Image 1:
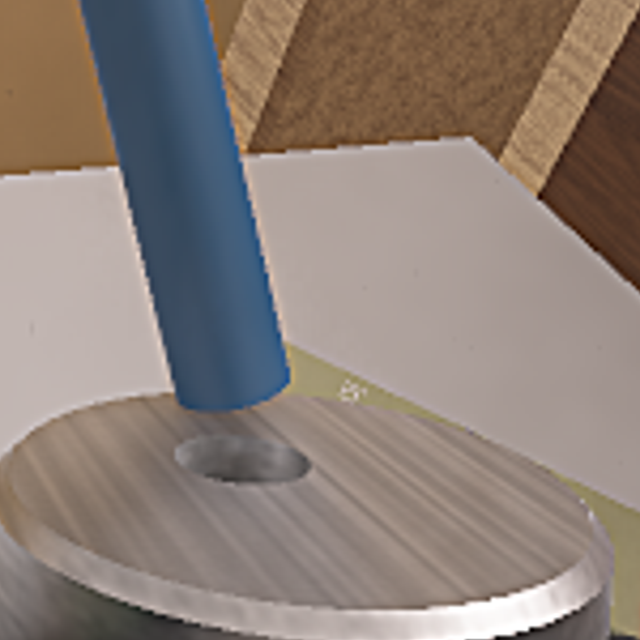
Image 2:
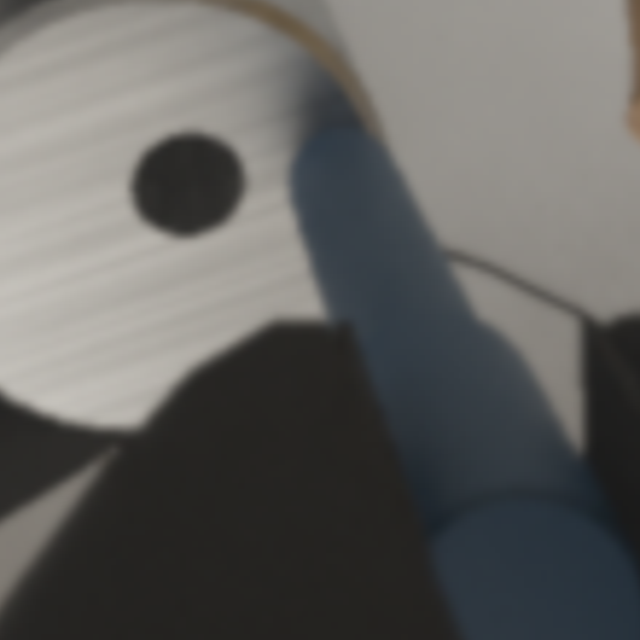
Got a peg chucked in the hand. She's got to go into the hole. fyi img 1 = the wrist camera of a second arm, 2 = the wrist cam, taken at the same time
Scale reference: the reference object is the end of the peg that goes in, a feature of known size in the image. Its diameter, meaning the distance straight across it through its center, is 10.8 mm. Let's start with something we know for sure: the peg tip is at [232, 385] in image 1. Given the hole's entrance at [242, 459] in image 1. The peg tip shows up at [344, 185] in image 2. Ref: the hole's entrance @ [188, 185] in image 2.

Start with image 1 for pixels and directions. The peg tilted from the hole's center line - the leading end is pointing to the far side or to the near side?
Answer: far side
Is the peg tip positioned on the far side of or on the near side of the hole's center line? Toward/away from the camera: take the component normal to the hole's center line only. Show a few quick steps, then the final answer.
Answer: Image 1: leading end at [232, 385], hole at [242, 459]
Image 2: leading end at [344, 185], hole at [188, 185]
Let g be the gap along the axis, d the offset away from image 1's camera, and s the offset to the right in image 1
s ≈ -1.1 mm
In image 1 it looks 6.5 mm out along the axis: 0.94 g + 0.34 d = 6.5
In image 2 it looks 14.1 mm across the axis (right is positive): 0.95 d - 0.3 s = 14.1
Solving: g = 1.7 mm, d = 14.5 mm
So: far side
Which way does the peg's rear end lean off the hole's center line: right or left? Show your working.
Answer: Leading end at [232, 385]
30 mm back along its center line: [158, 75]
If it were straight, that would be at [247, 62]
The difference has a component of 86.3 px left
At about 11.26 px/mm, that's 86.3 / 11.26 = 7.7 mm
Its rear end leans asin(7.7 / 30) = 15° that way, so its leading end points right
So: left
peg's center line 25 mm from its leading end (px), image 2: [383, 281]
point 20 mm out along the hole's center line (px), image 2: [223, 318]
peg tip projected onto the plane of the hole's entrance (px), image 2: [340, 175]
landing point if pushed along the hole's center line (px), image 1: [231, 403]
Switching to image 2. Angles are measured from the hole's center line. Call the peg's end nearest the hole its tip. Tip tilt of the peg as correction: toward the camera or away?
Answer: As correction, the tip should be tilted 16° toward the camera.
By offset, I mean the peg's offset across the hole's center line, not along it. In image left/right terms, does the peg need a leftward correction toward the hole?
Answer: Yes
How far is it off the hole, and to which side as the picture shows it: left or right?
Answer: 13.8 mm to the right
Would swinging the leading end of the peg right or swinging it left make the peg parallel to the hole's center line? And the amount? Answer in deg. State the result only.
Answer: 1 deg left
